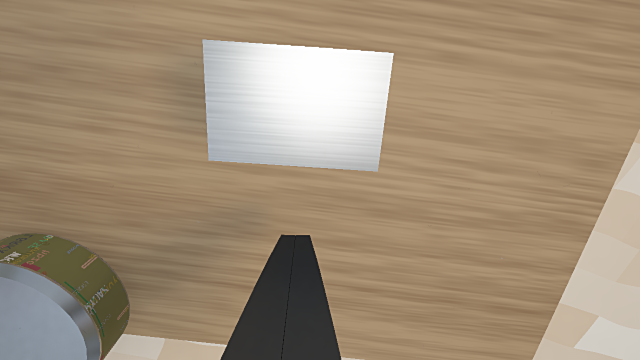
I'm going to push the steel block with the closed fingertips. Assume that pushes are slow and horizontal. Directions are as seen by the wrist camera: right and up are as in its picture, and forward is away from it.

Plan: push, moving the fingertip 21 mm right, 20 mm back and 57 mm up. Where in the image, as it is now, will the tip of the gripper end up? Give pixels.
[349, 101]

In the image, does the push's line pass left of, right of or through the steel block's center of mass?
Right of it

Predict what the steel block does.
It slides, and turns counterclockwise by about 40° (seen from above).
